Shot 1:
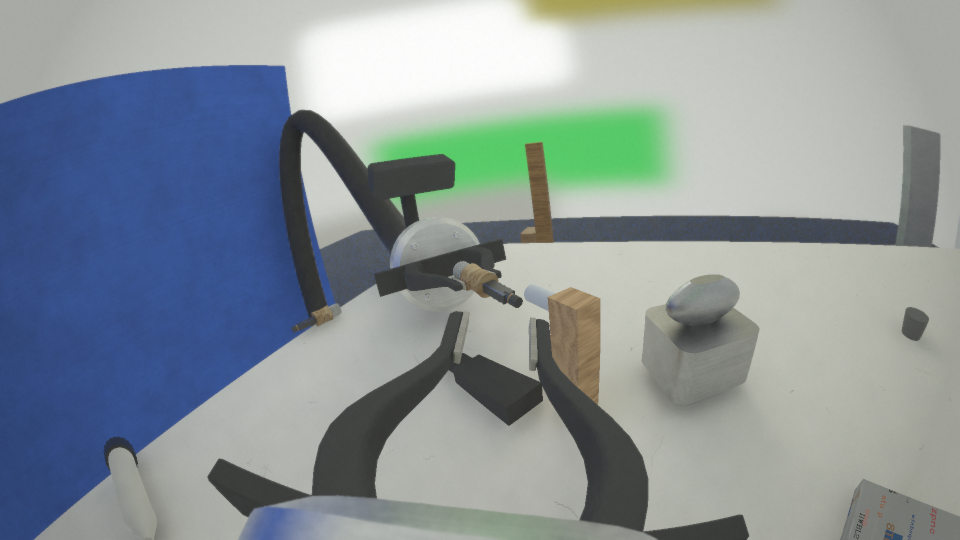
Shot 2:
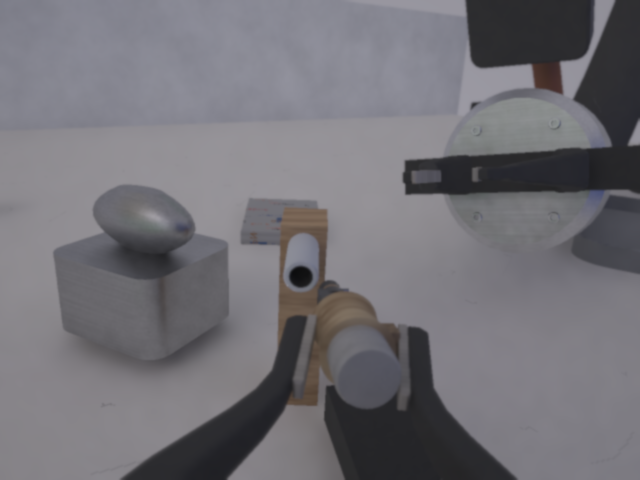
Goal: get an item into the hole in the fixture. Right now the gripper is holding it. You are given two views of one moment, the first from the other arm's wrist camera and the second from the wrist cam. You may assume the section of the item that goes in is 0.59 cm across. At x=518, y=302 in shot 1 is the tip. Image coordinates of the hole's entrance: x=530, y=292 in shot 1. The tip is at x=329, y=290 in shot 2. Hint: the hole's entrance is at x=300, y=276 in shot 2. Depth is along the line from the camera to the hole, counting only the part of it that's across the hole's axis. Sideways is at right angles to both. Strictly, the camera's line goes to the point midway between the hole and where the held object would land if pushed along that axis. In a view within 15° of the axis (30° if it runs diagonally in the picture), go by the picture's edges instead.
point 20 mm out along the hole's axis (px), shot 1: x=508, y=282
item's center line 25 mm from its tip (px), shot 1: x=488, y=285
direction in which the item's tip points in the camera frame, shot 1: [0.60, 0.32, -0.74]
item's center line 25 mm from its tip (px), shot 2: x=344, y=323
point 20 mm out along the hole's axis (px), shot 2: x=297, y=311
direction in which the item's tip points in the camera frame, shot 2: [-0.13, -0.22, 0.97]
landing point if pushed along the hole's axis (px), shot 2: x=329, y=289
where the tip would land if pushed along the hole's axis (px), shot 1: x=519, y=303
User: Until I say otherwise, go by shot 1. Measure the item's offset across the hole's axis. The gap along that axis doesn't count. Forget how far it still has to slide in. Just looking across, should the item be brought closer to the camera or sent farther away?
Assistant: farther away
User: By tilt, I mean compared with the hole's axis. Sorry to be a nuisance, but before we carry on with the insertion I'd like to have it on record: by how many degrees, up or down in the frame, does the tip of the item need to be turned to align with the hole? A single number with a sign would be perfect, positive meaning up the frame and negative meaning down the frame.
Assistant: +2°
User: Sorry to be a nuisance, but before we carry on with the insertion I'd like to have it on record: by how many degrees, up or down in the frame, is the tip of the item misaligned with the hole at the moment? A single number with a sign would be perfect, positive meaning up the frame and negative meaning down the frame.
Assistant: -2°
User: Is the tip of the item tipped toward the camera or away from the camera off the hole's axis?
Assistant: away
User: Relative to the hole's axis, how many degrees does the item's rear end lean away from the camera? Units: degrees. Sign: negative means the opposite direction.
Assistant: -10
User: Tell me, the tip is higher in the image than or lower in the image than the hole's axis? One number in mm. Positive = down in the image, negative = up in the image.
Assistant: 7.4
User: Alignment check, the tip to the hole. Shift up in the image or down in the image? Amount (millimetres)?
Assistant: up, 7.4 mm
